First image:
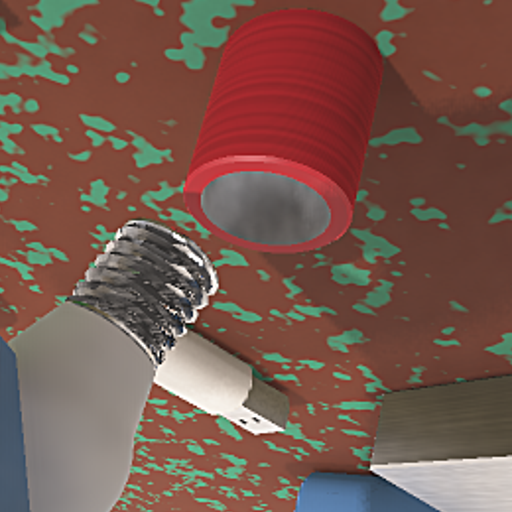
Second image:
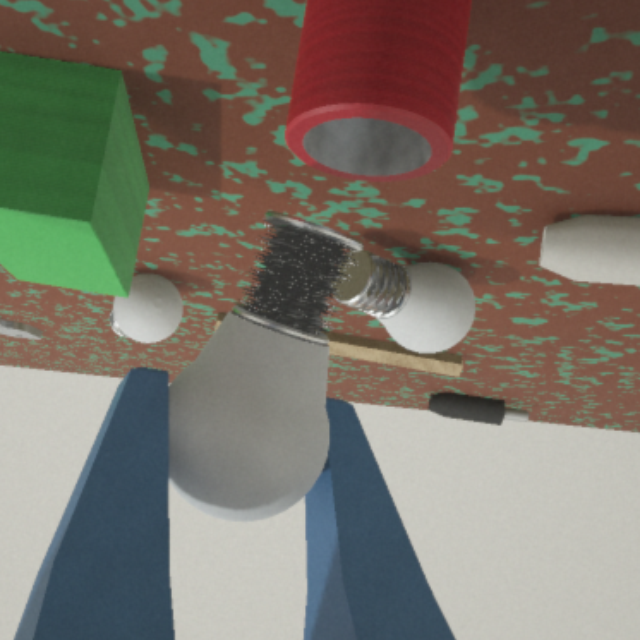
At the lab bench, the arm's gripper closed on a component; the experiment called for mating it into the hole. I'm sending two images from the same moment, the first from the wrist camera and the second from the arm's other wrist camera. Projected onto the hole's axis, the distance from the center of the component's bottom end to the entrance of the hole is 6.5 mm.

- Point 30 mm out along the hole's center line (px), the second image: x=323, y=438

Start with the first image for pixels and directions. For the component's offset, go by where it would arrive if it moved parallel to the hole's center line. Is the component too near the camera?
No

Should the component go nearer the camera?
Yes
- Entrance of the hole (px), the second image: x=366, y=149

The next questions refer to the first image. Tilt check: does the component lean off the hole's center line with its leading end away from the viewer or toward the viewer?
Toward

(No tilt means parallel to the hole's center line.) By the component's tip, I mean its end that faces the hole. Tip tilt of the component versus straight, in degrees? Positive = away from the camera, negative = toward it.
-2°
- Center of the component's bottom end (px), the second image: x=315, y=226
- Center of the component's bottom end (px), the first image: x=171, y=254
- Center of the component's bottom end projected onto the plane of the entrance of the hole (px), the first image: x=186, y=202

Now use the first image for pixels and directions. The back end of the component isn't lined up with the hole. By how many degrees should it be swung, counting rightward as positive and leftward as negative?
+19°
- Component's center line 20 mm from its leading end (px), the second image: x=255, y=394
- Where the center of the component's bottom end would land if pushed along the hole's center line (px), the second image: x=324, y=172
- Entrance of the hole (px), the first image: x=263, y=210
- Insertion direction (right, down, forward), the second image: [0.17, -0.97, 0.15]
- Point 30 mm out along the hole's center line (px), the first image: x=194, y=482
